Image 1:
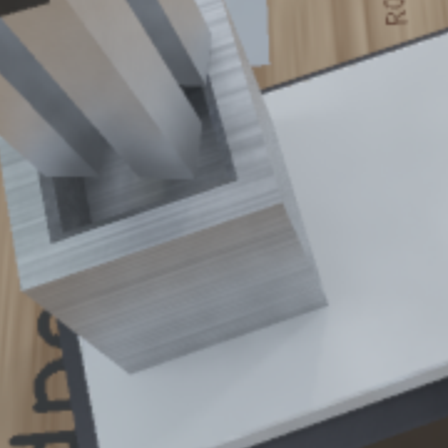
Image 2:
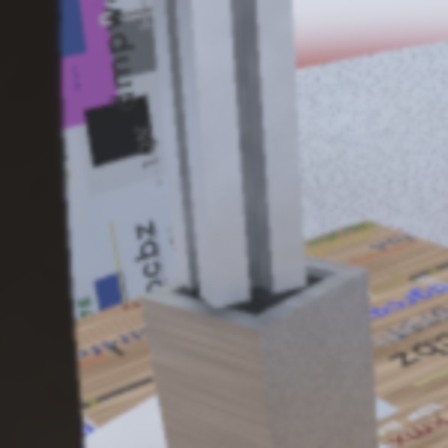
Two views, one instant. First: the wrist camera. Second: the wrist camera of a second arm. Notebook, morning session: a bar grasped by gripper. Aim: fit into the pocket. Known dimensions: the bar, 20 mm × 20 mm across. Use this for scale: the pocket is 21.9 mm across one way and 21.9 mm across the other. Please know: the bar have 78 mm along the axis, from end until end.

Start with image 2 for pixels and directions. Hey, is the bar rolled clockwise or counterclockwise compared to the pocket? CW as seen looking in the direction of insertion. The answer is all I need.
Clockwise
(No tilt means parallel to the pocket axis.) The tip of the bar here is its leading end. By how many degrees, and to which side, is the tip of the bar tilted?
2.4° to the left
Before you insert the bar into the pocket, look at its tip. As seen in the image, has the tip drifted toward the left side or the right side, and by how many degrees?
The left side, 2.4 degrees
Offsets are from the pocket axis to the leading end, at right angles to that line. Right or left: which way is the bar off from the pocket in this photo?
It's off to the left.
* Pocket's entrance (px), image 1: (125, 124)
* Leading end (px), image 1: (130, 103)
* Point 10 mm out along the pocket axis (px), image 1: (104, 95)
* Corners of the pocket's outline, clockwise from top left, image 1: (31, 78), (185, 28), (225, 173), (59, 230)
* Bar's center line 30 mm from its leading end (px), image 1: (61, 11)
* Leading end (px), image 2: (240, 282)
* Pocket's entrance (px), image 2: (253, 282)
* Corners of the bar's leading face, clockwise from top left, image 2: (177, 278), (261, 258), (306, 285), (216, 308)
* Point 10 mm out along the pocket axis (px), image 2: (248, 236)
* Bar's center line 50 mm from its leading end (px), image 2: (222, 40)
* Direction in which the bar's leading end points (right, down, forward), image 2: [0.04, 0.86, 0.51]
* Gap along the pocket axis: 0.6 mm
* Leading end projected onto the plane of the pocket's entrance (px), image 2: (240, 284)
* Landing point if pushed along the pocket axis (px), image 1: (131, 105)
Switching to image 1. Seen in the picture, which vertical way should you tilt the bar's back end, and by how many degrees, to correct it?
Up, 2.7°
